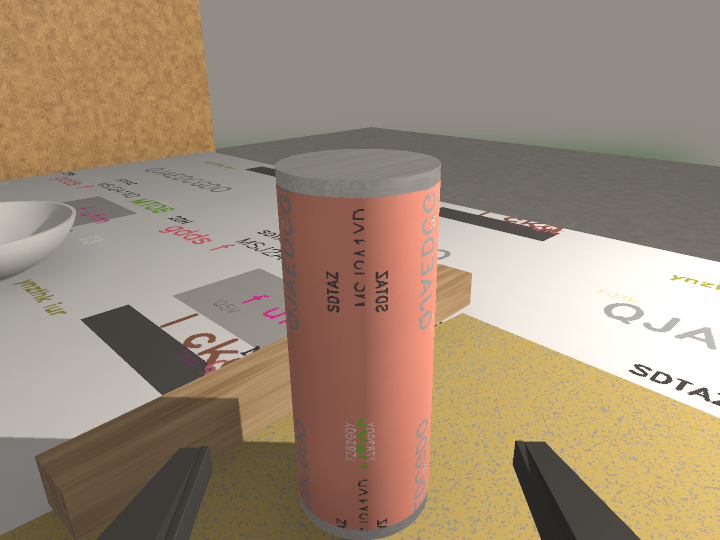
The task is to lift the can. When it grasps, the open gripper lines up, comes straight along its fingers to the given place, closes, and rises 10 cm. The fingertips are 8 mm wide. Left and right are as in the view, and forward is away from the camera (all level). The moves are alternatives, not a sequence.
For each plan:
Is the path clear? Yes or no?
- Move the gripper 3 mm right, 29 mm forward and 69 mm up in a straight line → Yes
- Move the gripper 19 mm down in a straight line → Yes
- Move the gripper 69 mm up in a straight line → Yes
